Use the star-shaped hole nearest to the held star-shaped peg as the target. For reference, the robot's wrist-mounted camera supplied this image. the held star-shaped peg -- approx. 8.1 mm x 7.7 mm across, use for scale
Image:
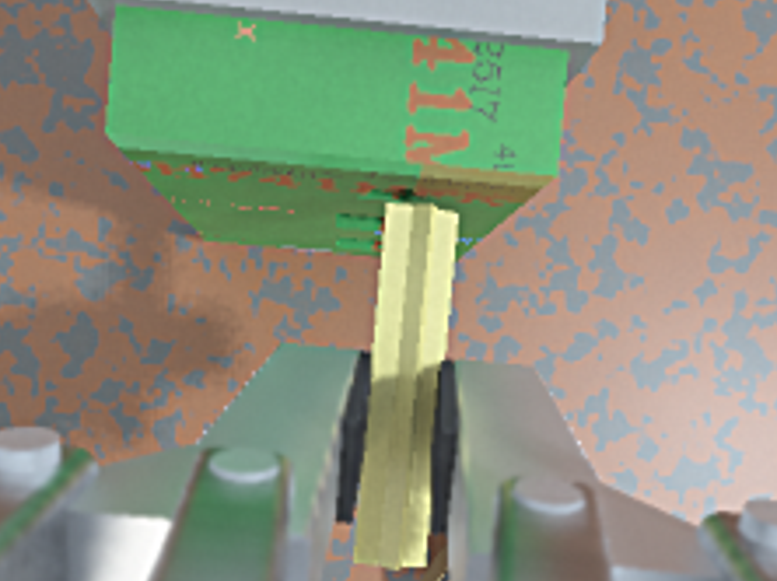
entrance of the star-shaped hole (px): [393, 196]
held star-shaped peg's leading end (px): [419, 210]
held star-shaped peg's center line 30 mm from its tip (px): [392, 485]
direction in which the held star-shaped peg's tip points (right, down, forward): [0.09, -1.00, -0.01]
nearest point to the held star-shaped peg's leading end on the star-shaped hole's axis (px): [391, 215]
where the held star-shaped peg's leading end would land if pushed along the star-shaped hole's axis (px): [420, 190]
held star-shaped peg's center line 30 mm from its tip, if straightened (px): [394, 485]

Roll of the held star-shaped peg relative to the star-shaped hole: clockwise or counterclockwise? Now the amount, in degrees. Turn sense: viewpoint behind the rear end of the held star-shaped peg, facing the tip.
counterclockwise, 5°

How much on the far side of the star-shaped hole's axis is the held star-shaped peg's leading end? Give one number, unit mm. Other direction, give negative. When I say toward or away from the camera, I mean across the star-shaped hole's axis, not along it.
-5

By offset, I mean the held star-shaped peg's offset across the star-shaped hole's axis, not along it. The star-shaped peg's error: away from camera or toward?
Toward the camera.

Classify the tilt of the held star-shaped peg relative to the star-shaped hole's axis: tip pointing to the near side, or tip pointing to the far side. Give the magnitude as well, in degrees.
0°

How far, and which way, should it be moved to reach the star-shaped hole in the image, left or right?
3 mm left
